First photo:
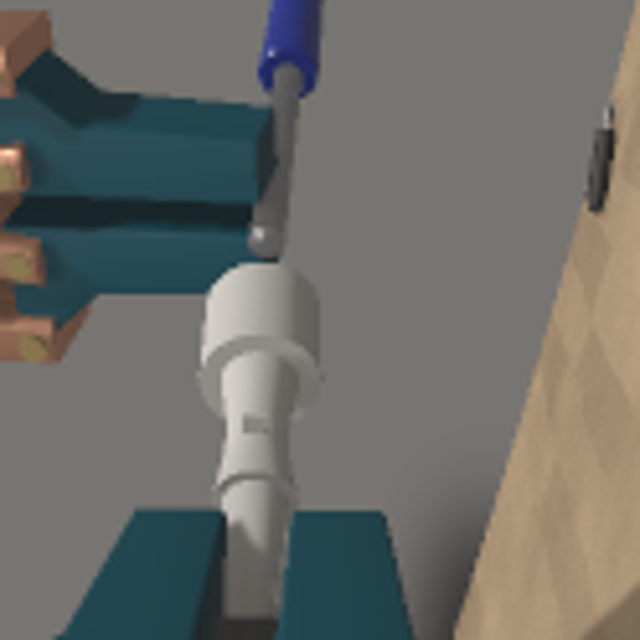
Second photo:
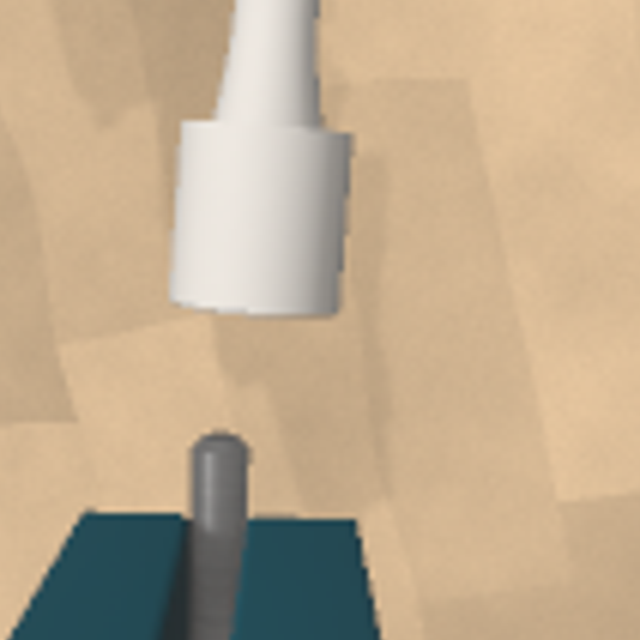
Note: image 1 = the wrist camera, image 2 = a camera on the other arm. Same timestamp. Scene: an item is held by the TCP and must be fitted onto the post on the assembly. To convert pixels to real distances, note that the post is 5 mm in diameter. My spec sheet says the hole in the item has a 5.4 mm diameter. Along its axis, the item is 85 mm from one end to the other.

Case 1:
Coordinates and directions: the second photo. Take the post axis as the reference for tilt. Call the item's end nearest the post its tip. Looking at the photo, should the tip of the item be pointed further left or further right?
It should be pointed further right.
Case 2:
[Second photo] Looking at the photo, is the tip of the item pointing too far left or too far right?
It's pointing too far left.
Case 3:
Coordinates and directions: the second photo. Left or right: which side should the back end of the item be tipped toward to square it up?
Left
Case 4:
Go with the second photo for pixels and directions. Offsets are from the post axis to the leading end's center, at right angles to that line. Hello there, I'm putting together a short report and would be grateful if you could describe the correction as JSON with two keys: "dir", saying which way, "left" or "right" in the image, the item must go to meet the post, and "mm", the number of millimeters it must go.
{"dir": "left", "mm": 3}
